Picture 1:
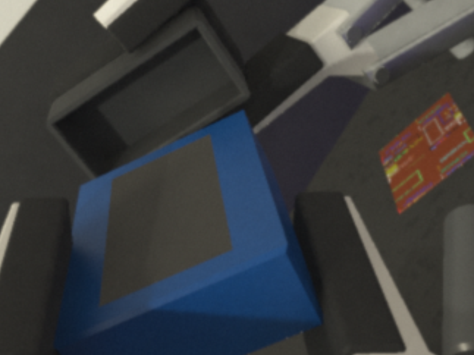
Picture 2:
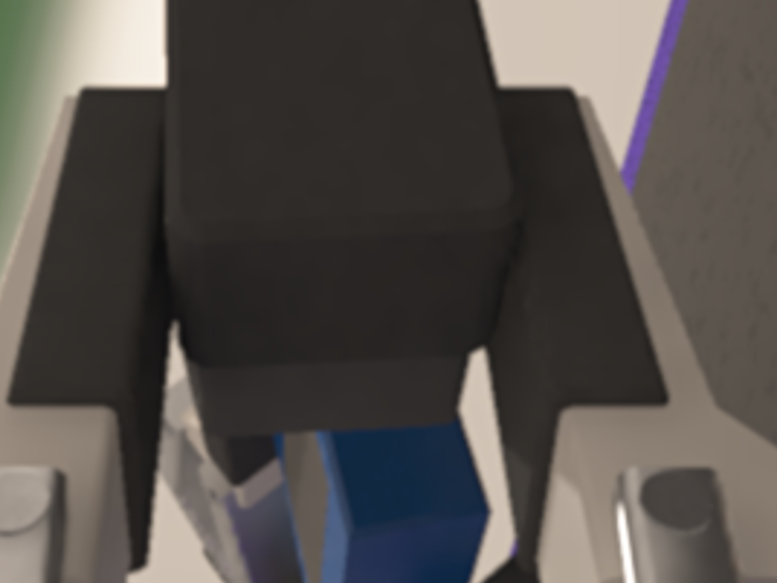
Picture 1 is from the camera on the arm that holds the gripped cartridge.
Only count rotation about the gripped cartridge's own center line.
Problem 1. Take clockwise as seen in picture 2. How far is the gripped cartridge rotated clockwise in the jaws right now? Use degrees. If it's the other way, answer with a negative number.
+26
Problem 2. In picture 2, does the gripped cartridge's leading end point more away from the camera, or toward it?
Toward
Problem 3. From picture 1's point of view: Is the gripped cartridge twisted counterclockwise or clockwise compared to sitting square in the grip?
Counterclockwise
